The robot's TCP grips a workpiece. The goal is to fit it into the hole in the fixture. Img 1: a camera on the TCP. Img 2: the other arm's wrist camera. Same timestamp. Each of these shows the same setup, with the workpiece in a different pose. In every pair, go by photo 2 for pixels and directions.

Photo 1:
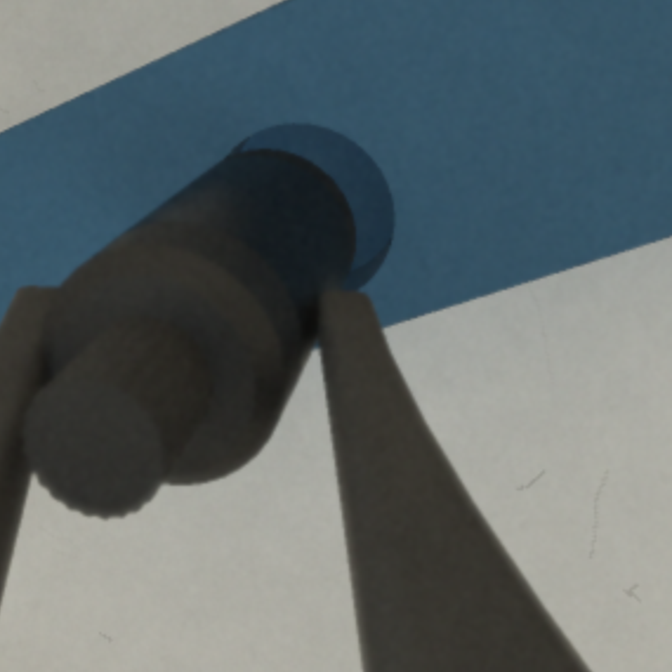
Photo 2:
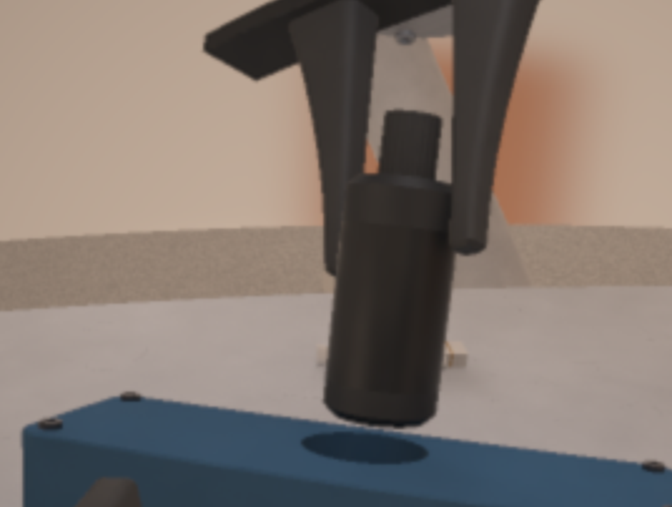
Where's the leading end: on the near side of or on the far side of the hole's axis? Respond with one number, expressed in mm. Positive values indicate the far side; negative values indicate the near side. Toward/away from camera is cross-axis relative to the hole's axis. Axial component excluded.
-1.0
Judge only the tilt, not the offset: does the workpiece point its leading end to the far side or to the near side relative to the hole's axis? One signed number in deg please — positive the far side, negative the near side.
0
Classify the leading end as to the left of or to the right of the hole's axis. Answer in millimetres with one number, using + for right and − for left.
2.0

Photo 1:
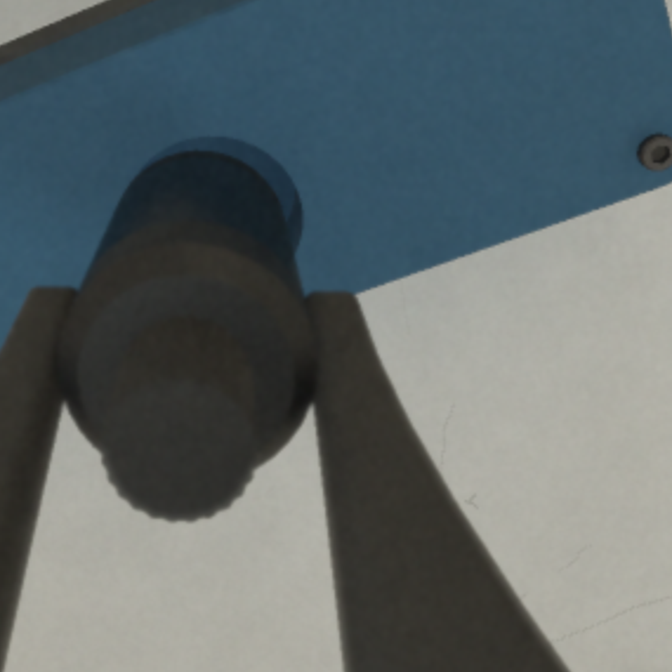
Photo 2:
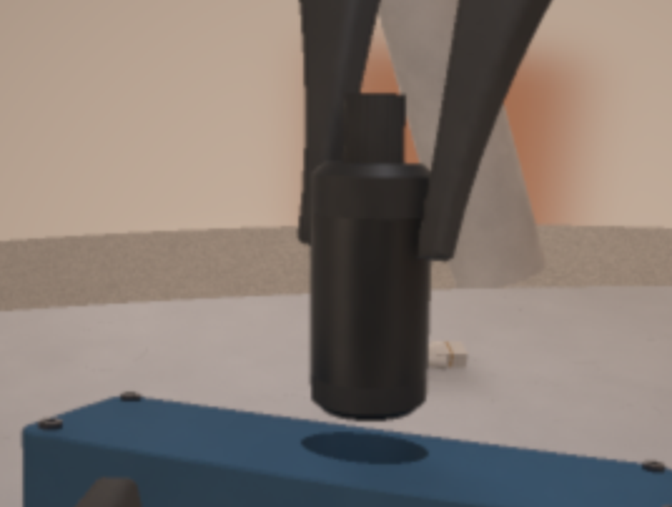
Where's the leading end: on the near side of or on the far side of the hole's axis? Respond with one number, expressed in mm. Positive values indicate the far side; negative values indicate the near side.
-2.8
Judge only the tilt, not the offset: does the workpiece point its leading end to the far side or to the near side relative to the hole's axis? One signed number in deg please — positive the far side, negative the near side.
7
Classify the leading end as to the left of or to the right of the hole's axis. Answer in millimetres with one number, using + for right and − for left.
0.0

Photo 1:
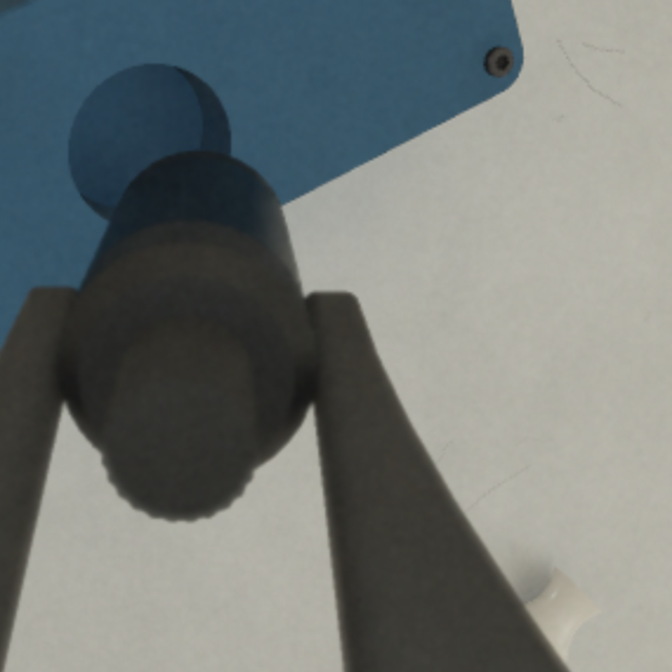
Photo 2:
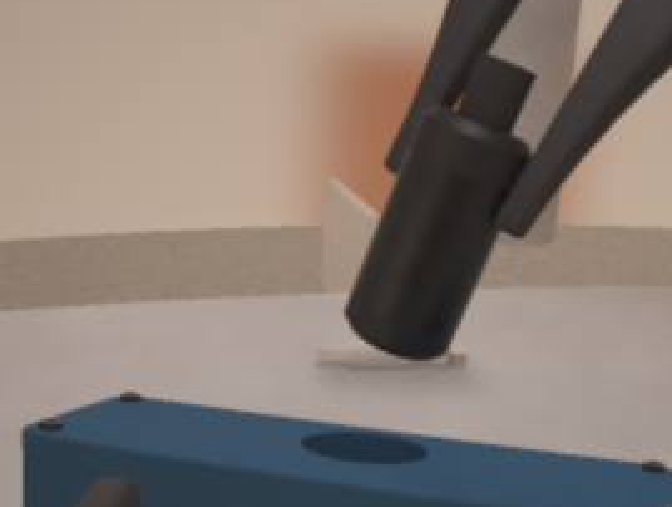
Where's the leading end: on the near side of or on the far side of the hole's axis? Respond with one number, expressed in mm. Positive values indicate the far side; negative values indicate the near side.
5.3
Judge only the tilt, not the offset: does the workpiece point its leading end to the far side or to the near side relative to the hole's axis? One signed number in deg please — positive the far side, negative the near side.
14
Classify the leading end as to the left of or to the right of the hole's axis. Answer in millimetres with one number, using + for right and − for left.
3.3
